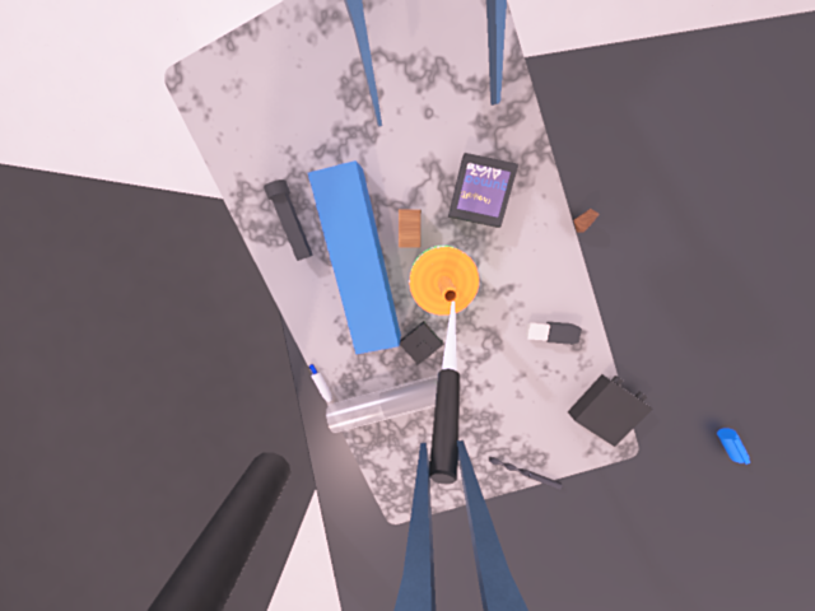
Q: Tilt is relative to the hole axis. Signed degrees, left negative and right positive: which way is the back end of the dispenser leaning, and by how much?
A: -6°

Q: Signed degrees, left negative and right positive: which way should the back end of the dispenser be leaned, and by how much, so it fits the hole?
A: +6°

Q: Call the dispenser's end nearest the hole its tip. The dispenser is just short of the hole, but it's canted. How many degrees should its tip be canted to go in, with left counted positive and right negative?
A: +6°

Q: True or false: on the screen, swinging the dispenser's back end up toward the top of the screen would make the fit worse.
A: False

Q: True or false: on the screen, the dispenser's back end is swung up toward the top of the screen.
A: False
